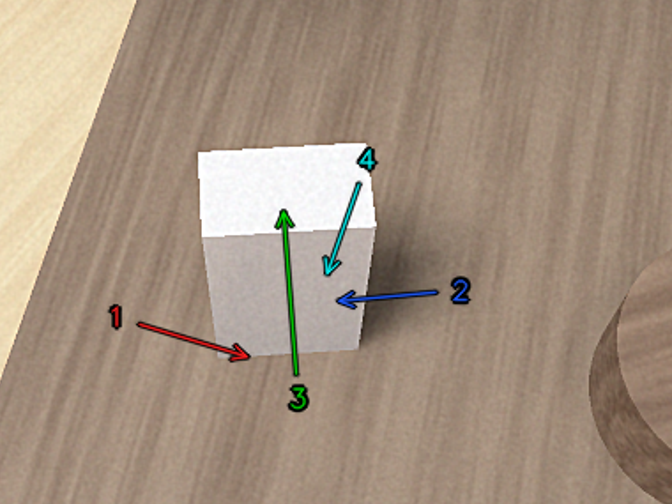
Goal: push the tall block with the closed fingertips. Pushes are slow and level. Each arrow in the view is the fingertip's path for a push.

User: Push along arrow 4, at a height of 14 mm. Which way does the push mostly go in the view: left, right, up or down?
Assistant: down

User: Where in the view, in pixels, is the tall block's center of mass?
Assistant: (285, 260)

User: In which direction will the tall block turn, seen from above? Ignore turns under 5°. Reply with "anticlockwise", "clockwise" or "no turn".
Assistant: clockwise
